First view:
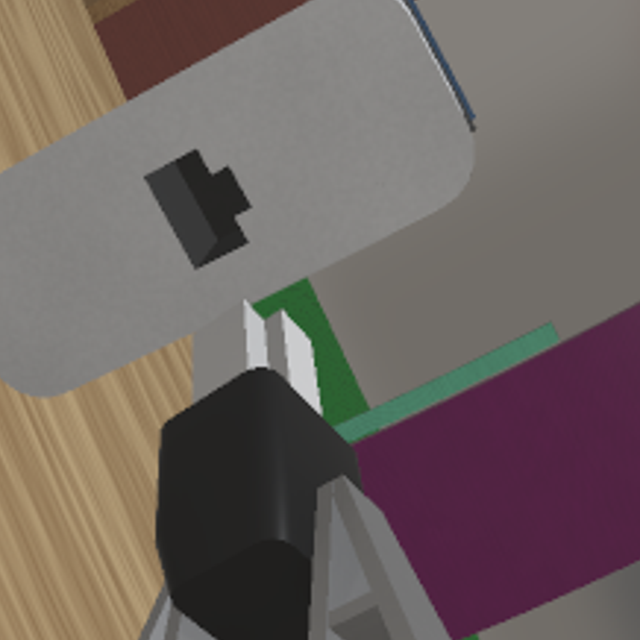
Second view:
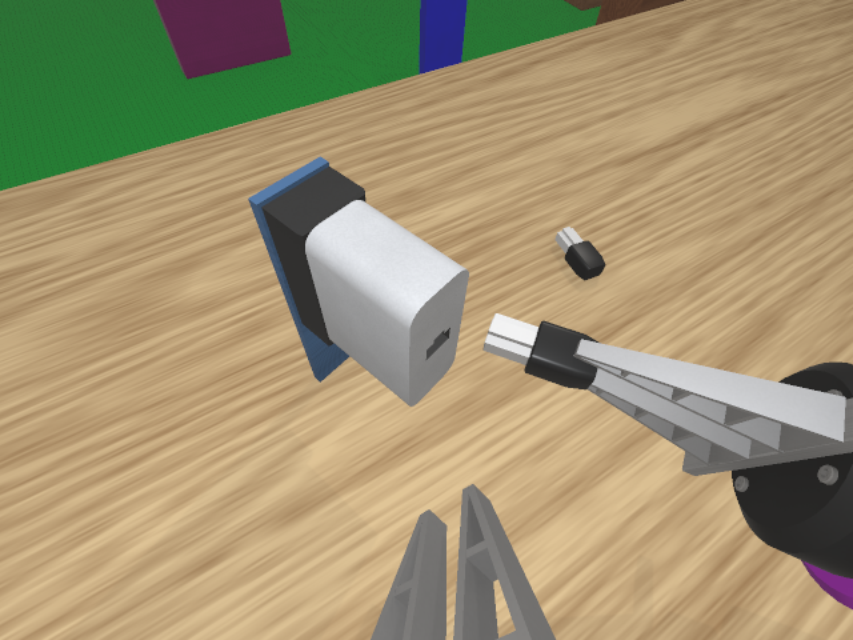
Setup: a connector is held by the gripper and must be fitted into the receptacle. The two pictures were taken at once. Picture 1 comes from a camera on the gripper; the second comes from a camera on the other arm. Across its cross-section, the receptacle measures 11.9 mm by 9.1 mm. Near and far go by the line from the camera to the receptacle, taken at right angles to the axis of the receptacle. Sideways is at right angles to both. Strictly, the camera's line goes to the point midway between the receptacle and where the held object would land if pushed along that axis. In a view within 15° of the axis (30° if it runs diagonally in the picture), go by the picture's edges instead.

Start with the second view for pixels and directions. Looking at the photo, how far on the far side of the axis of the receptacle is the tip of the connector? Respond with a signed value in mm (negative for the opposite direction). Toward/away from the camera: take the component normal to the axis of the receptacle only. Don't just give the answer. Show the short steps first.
The second view: leading end at (489, 331), receptacle at (438, 344)
The first view: leading end at (253, 351), receptacle at (196, 209)
Let g be the gap along the axis, d the offset away from the second view's camera, and s the offset downward in the second view
s ≈ -13.3 mm
In the second view it looks 11.2 mm out along the axis: 0.95 g + 0.3 d + 0.01 s = 11.2
In the first view it looks 6.7 mm out along the axis: 0.27 g + 0.95 d + 0.18 s = 6.7
Solving: g = 9.8 mm, d = 6.8 mm
Final answer: 6.8
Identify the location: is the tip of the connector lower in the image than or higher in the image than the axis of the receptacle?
higher
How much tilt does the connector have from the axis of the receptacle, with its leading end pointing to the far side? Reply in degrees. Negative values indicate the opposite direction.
-9
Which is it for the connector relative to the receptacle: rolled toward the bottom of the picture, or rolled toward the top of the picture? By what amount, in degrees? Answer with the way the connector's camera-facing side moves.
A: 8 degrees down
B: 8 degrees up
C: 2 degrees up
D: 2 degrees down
A
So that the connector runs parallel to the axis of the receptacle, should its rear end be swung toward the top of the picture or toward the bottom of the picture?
down
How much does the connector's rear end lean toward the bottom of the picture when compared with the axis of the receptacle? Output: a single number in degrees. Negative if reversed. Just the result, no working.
-17
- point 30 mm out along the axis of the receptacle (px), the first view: (129, 279)
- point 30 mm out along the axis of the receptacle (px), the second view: (512, 400)
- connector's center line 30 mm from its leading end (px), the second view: (577, 361)
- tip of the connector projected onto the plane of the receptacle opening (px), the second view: (466, 315)
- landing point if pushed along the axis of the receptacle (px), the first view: (265, 323)
